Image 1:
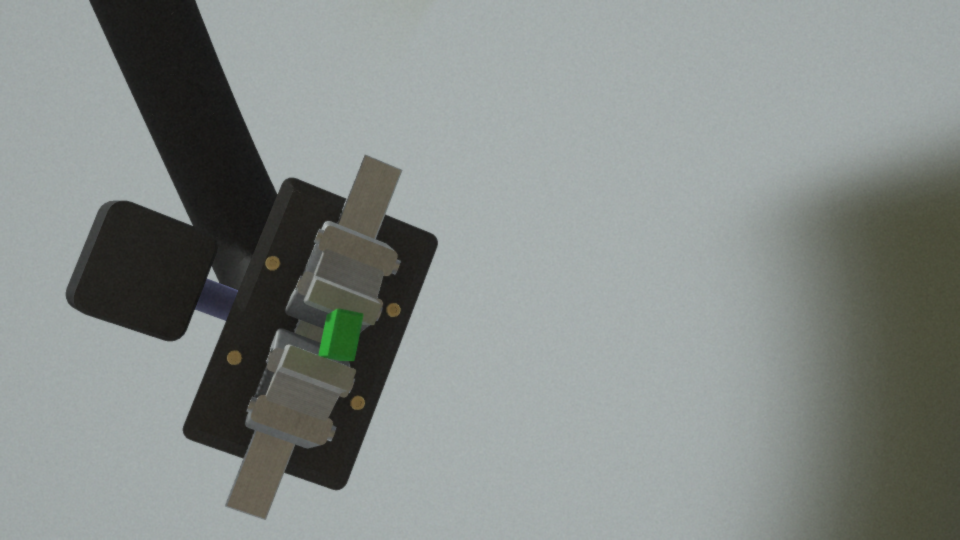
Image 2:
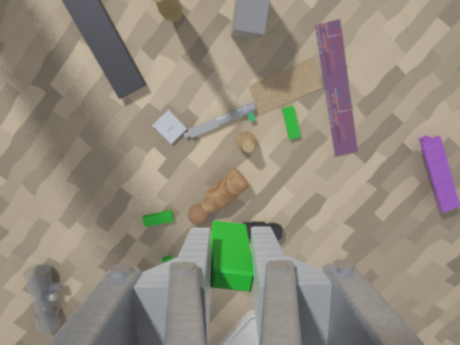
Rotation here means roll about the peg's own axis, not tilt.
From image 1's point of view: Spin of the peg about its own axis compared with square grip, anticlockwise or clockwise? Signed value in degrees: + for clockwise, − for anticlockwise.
-9
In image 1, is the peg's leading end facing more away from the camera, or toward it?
toward
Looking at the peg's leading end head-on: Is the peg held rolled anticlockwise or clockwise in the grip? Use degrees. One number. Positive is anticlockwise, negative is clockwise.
9
